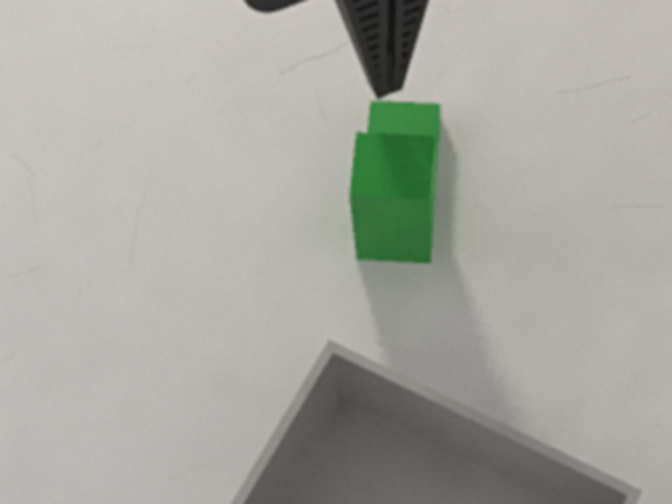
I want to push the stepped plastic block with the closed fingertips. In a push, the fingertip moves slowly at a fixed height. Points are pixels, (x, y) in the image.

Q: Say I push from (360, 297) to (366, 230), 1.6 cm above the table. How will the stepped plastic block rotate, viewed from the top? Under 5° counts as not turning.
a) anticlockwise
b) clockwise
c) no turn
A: b
